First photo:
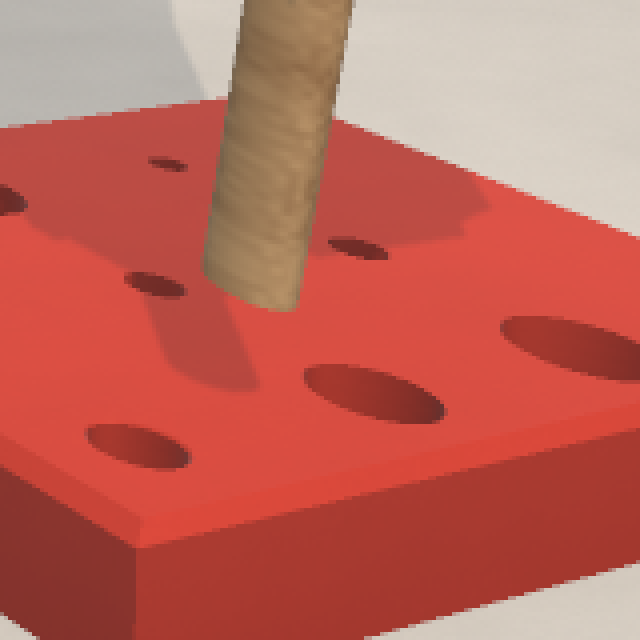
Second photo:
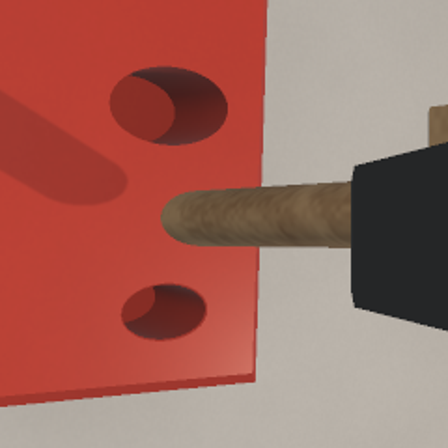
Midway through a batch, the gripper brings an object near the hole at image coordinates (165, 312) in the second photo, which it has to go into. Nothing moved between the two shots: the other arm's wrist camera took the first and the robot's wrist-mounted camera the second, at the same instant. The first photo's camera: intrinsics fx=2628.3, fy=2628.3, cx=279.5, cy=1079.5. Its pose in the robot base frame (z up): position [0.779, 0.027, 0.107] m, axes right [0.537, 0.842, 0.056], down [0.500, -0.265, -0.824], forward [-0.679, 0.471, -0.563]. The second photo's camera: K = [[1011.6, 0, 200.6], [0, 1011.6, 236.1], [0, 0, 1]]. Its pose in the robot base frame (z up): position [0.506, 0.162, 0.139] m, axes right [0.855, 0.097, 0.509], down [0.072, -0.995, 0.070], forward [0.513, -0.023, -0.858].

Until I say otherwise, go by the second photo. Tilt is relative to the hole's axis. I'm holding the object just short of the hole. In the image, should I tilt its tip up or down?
Up
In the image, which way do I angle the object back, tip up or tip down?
Tip up
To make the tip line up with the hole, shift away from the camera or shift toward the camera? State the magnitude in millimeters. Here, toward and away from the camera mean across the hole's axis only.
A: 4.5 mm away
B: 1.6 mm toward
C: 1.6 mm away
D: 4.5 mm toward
A
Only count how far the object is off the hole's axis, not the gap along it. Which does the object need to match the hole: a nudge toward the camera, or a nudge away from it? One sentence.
It needs a nudge away from the camera.
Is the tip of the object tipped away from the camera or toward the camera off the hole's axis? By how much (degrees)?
toward, 5.2 degrees
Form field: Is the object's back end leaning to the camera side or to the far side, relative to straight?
The back end leans 5.2° to the far side.
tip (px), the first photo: (249, 284)
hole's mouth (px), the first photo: (137, 444)
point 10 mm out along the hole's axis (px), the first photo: (140, 339)
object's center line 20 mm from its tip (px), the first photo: (286, 69)
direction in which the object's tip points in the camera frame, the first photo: [-0.17, 0.79, 0.59]
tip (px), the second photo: (201, 218)
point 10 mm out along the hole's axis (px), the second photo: (201, 322)
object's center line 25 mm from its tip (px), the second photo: (341, 215)
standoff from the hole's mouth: 12.5 mm
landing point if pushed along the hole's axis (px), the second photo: (155, 213)
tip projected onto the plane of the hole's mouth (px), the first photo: (242, 412)
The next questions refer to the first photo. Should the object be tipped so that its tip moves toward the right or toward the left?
Its tip should move toward the right.
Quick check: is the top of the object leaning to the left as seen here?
No.
